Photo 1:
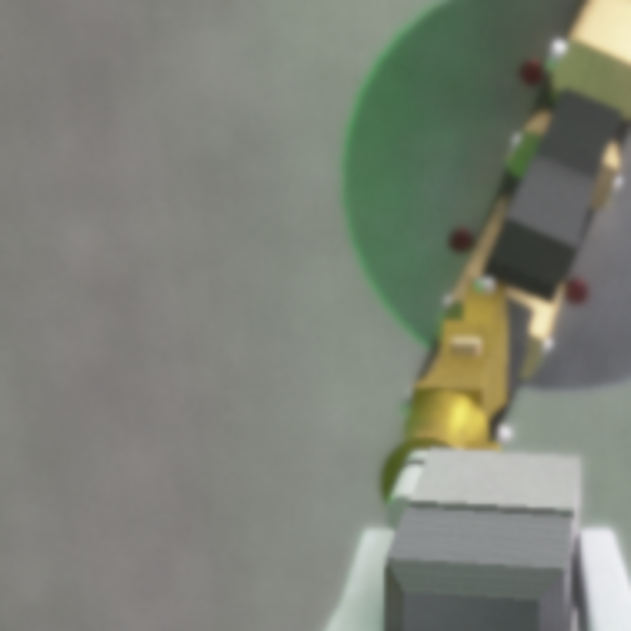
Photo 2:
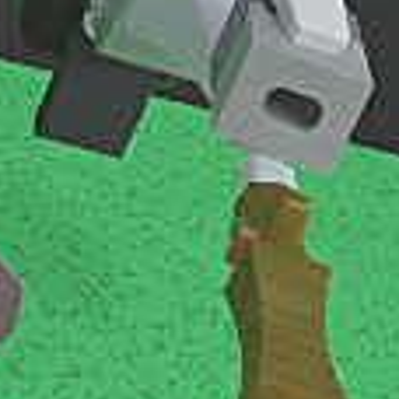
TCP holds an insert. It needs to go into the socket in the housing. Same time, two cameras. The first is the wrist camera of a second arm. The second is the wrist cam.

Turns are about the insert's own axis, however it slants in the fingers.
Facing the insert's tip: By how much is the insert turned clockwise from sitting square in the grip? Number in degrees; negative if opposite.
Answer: -22.2

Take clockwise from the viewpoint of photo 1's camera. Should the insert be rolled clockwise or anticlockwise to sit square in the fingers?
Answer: clockwise

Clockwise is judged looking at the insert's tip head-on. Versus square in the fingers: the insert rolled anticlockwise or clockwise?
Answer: anticlockwise

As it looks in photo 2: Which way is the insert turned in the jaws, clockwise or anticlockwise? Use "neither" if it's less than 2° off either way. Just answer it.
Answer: clockwise
